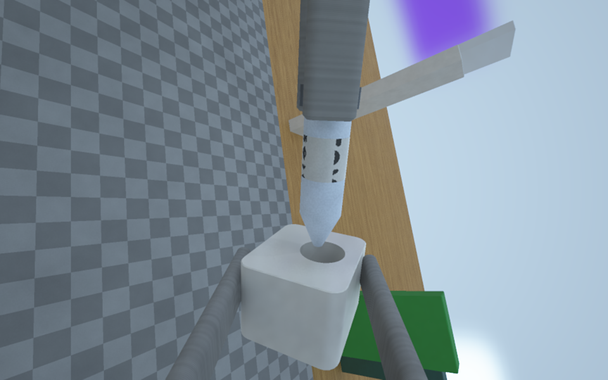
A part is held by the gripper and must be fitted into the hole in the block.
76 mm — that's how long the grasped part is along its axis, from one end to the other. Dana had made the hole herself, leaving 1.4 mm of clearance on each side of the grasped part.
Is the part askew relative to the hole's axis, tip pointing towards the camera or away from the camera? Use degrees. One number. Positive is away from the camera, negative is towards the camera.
7
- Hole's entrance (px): [322, 251]
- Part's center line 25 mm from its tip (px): [321, 199]
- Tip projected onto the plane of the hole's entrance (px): [317, 248]
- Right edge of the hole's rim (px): [345, 253]
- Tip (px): [317, 244]
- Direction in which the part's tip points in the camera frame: [-0.05, 0.93, 0.37]
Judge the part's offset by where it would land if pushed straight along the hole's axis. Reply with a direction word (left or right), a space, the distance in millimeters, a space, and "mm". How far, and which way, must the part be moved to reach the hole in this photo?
right 2.7 mm
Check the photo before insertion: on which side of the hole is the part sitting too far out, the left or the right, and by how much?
The left, 2.7 mm
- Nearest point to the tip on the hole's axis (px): [322, 246]
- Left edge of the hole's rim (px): [300, 248]
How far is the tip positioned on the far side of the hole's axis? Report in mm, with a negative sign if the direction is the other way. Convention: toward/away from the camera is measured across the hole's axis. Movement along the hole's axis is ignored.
2.0
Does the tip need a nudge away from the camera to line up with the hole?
No
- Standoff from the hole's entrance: 2.7 mm
